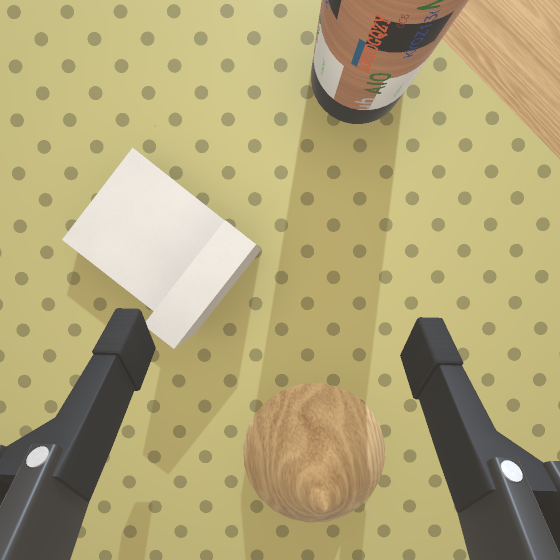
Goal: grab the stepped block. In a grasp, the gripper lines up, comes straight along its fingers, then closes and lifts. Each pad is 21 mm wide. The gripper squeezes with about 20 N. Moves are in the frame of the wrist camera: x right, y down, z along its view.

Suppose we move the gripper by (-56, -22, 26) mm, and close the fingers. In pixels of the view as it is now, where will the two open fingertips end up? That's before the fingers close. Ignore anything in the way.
(52, 273) and (264, 280)

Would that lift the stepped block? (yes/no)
yes

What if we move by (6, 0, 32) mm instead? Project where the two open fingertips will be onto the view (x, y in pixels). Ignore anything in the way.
(189, 319) and (393, 325)

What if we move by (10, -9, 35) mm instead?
(199, 301) and (399, 307)

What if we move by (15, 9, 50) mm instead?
(214, 332) and (397, 338)

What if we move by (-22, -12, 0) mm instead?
(92, 298) and (350, 306)

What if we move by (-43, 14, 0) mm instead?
(36, 365) and (294, 373)

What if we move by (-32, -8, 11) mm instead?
(83, 305) and (320, 312)

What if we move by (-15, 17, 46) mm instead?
(157, 348) and (344, 353)

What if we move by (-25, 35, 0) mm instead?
(84, 420) and (342, 427)
